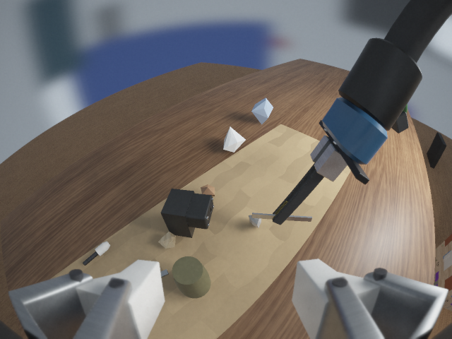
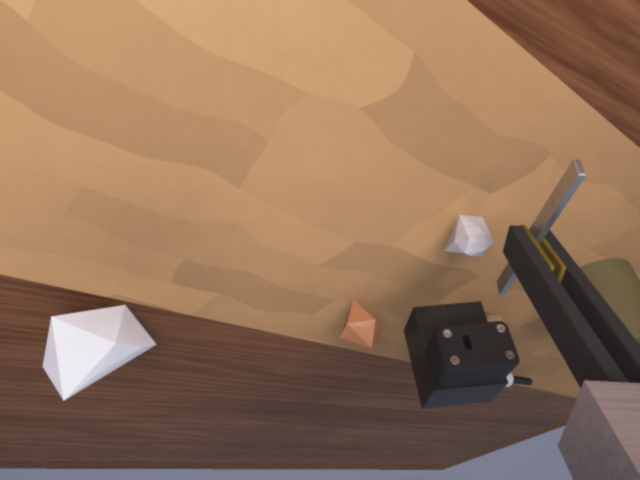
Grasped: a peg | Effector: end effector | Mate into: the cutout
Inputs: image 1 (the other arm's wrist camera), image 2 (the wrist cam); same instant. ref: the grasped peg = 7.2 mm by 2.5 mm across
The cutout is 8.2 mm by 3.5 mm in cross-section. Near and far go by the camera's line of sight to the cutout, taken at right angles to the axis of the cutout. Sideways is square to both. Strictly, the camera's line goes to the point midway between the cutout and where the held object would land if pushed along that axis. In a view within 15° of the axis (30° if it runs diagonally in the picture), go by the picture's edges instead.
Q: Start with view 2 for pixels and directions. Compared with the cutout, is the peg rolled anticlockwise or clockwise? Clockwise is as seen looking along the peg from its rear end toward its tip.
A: clockwise
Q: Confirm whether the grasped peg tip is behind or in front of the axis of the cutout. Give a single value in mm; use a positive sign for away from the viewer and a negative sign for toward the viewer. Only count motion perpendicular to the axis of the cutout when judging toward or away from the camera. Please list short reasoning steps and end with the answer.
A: View 2: tip at (500, 288), cutout at (467, 341)
View 1: tip at (251, 215), cutout at (211, 209)
Let g be the gap along the axis, d the offset away from view 2's camera, and s the offset to the right in view 2
s ≈ -0.9 mm
In view 2 it looks 28.5 mm out along the axis: 0.5 g + 0.87 d = 28.5
In view 1 it looks 53.3 mm out along the axis: 0.98 g + 0.03 d - 0.19 s = 53.3
Solving: g = 54.2 mm, d = 1.6 mm
Answer: 1.6
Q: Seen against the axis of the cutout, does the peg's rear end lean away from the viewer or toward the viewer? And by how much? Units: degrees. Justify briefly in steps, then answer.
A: Tip at (500, 288)
50 mm back along its center line: (543, 222)
If it were straight, that would be at (544, 222)
The difference has a component of 0.4 px toward the viewer
At about 1.97 px/mm, that's 0.4 / 1.97 = 0.2 mm
Its rear end leans asin(0.2 / 50) = 0° that way
Answer: 0°
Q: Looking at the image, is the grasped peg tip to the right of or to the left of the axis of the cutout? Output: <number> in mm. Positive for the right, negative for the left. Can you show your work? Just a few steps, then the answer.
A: Tip at (500, 288), cutout at (467, 341)
Gap along the axis ≈ 54.2 mm
Pushed straight in, it lands at (466, 338)
Its miss has a component of 1.8 px to the left
Scale that way ≈ 1.98 px/mm
Offset = 1.8 / 1.98 = 0.9 mm
Answer: -0.9
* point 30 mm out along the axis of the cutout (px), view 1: (233, 212)
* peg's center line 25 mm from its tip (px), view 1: (270, 216)
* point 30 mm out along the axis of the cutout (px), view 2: (484, 316)
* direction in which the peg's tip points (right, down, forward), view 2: [-0.04, 0.57, 0.82]
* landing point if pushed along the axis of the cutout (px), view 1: (211, 211)
